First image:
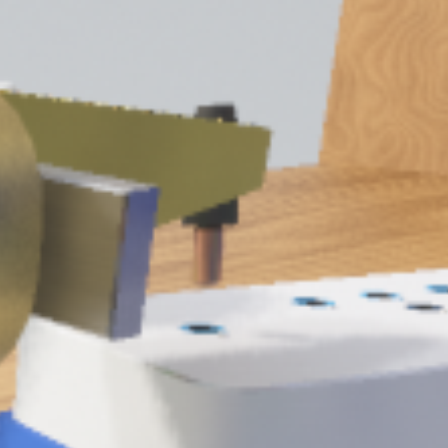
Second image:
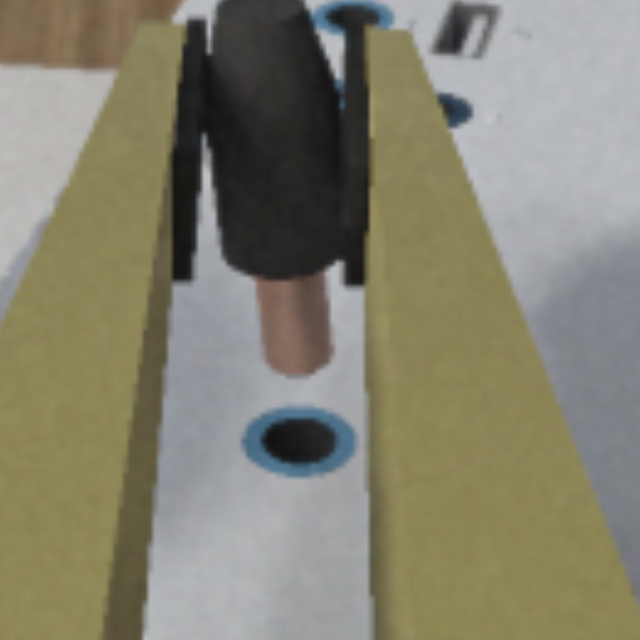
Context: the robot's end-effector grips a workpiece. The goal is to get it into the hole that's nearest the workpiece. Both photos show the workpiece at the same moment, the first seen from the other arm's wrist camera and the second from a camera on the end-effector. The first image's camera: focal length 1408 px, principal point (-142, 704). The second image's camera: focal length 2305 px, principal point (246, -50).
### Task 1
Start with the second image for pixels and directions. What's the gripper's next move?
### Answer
Tilt the workpiece's tail end 5° right, pivoting on its bottom. Move the workpiece 0.09 cm to the far side. Then guide it straight in.
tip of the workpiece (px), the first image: (206, 286)
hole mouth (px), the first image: (203, 329)
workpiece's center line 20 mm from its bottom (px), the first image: (212, 172)
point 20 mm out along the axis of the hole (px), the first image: (217, 219)
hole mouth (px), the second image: (299, 441)
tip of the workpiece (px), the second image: (299, 363)
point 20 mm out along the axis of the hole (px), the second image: (298, 226)
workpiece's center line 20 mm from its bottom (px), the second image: (275, 140)
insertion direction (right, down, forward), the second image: [0.01, 0.91, 0.42]
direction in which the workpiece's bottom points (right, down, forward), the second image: [0.10, 0.90, 0.42]
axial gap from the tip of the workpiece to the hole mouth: 0.81 cm
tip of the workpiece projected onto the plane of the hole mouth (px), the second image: (300, 447)
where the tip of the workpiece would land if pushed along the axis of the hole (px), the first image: (200, 329)
